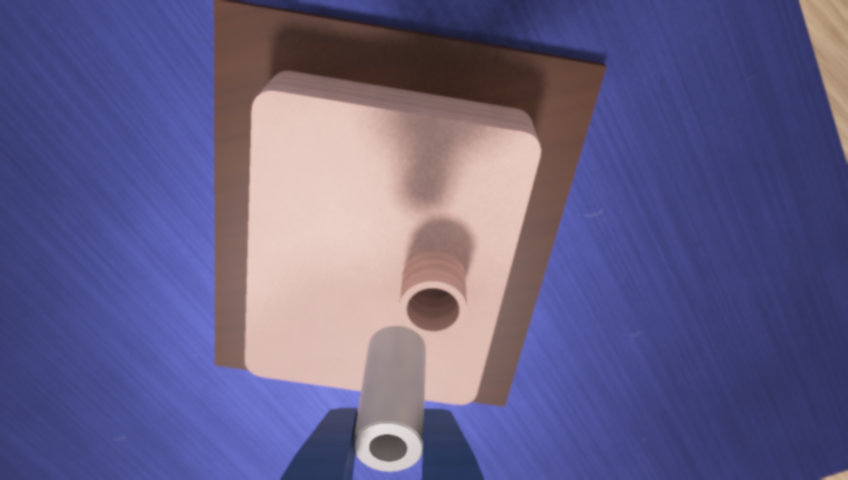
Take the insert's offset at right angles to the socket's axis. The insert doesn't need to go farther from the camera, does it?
Yes, it does.
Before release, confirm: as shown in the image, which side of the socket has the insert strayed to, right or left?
Left
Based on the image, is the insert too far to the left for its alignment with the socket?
Yes
